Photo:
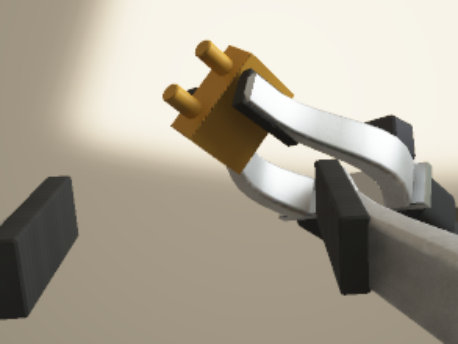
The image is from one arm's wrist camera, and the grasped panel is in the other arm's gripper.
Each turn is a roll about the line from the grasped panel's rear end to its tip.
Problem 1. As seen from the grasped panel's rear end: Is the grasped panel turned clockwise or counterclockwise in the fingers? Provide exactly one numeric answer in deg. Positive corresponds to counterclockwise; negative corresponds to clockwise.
30
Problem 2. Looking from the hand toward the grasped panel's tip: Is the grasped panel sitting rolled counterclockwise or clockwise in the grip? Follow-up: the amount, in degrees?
counterclockwise, 30°
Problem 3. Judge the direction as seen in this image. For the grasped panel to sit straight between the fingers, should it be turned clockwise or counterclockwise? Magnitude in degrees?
counterclockwise, 30°
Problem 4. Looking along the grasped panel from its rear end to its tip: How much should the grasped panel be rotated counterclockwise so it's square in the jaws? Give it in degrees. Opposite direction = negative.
-30
